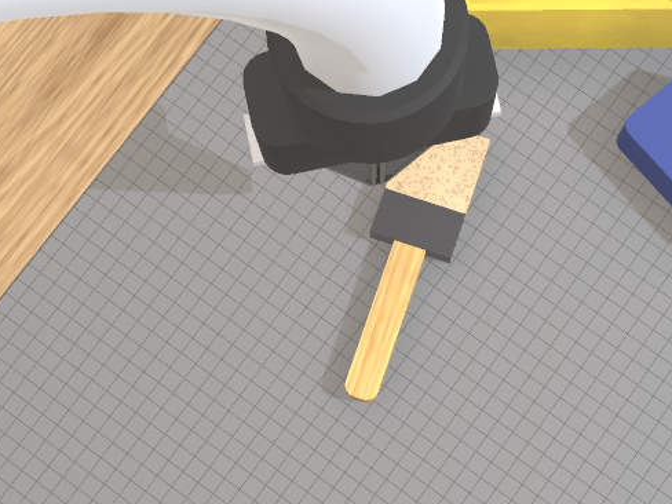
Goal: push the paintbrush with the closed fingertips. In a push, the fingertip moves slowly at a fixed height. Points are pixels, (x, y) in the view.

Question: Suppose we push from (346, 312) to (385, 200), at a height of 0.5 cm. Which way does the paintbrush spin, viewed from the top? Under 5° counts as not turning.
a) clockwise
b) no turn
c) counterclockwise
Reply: a

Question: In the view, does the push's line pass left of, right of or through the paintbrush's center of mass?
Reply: Left of it

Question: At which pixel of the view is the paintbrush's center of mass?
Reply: (413, 237)

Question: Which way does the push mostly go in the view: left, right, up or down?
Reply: up
